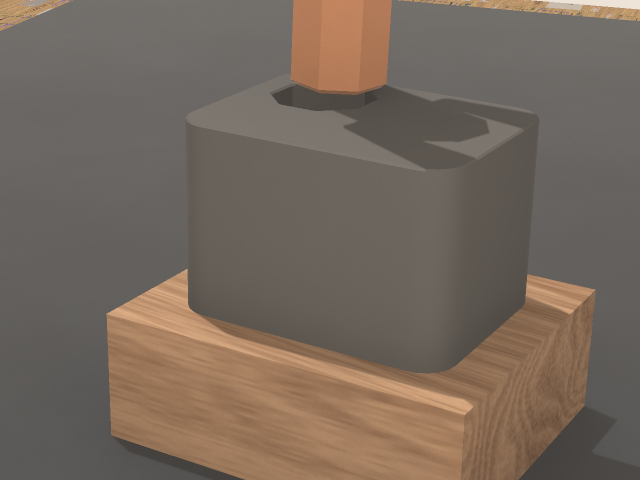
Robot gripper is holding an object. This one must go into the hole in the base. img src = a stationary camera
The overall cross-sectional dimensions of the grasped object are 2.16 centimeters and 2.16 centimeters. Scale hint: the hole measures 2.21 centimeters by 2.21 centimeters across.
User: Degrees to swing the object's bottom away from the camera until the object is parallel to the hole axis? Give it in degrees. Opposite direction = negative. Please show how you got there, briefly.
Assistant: If it were straight, the object would be seen about 75° from end-on
It's seen about 71° from end-on
Its top leans 75 - 71 = 4° toward the camera, so its bottom points away from the camera
Answer: -4

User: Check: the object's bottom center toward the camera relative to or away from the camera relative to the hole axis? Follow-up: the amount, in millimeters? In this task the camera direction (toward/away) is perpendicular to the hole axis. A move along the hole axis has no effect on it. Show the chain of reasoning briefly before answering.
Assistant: Bottom at (338, 79), hole at (323, 95)
Gap along the axis ≈ 2.1 mm
Pushed straight in, it lands at (338, 88)
Its miss has a component of 7.4 px away from the camera
Scale that way ≈ 1.19 px/mm
Offset = 7.4 / 1.19 = 6.2 mm
Answer: away, 6.2 mm

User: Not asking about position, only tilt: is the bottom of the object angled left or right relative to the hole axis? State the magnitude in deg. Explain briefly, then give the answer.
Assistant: Bottom at (338, 79)
10 mm back along its center line: (340, 37)
If it were straight, that would be at (339, 37)
The difference has a component of 1.1 px right
At about 4.42 px/mm, that's 1.1 / 4.42 = 0.2 mm
Its top leans asin(0.2 / 10) = 1° that way, so its bottom points left
Answer: left, 1 degree

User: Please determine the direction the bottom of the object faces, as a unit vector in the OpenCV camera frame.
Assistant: [-0.04, 0.90, 0.43]
